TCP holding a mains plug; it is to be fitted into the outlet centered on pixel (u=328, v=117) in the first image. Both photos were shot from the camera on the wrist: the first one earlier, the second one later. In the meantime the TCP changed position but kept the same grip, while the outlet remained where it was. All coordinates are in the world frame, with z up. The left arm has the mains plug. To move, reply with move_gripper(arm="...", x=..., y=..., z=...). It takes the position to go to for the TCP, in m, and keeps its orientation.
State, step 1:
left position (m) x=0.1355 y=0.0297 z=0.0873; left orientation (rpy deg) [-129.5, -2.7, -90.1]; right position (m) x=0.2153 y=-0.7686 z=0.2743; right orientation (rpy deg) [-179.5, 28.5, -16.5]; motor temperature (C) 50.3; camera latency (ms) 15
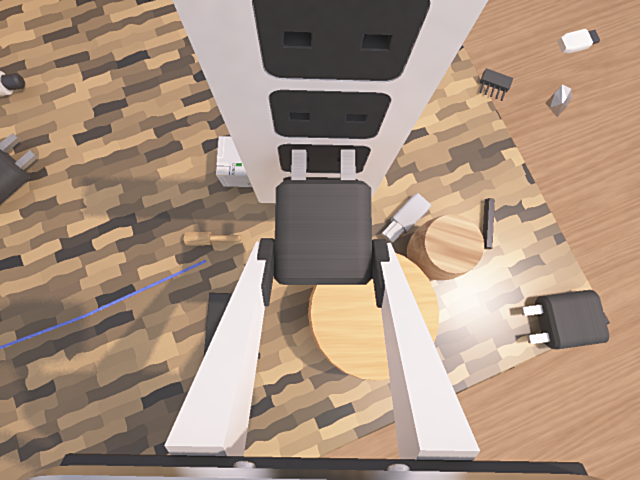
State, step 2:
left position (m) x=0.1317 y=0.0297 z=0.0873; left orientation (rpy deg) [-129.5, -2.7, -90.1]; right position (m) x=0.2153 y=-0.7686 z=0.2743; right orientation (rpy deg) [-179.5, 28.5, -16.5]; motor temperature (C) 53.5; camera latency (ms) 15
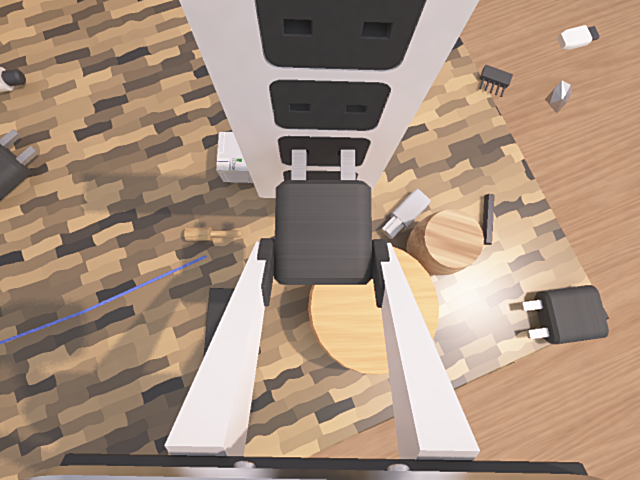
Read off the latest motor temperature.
53.5 C
